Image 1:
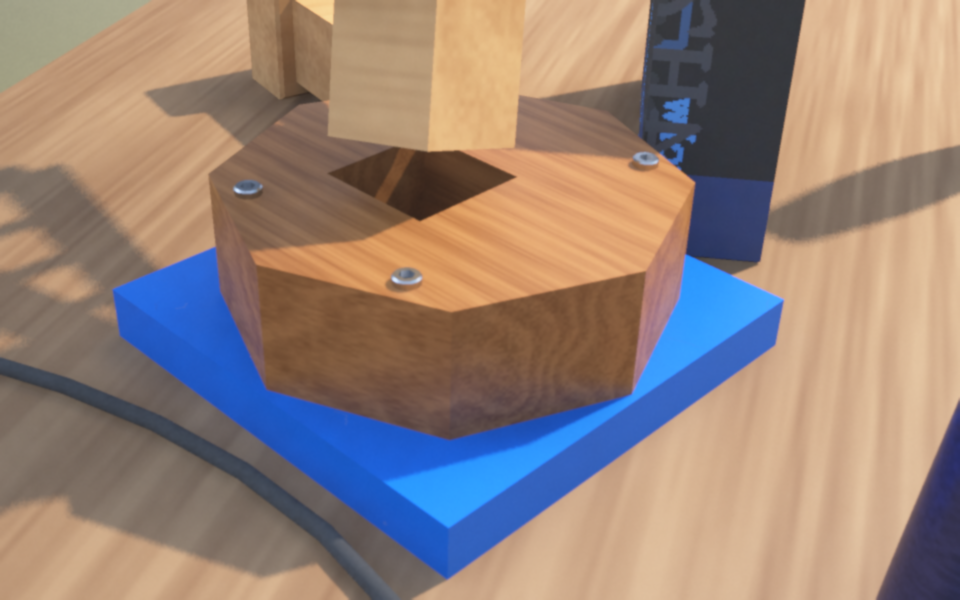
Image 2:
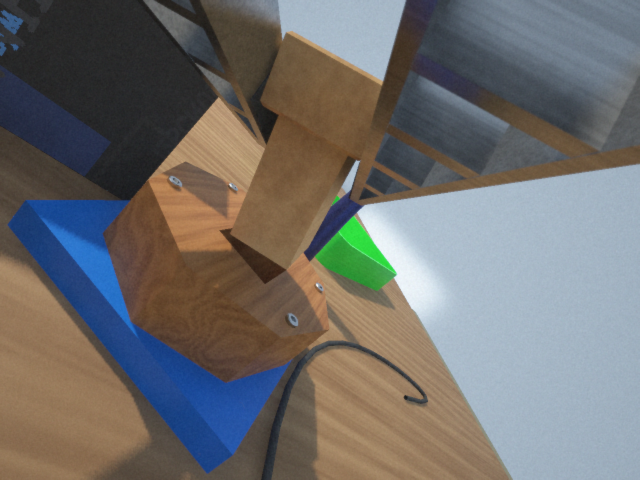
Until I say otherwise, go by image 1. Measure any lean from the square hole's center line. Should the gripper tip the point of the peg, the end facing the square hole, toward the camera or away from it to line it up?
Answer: Away from it
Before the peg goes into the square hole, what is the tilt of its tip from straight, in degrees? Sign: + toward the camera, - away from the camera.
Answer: +20°
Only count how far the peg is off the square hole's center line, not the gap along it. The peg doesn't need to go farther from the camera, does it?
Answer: Yes, it does.
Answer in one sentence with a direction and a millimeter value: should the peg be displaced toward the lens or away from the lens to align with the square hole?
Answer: It should be displaced 1.4 mm away from the lens.
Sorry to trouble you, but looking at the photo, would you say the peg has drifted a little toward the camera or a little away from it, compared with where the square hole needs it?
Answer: toward
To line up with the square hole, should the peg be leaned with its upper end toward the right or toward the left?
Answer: Its upper end should be leaned toward the left.
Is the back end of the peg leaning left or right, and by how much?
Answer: Right, 3°
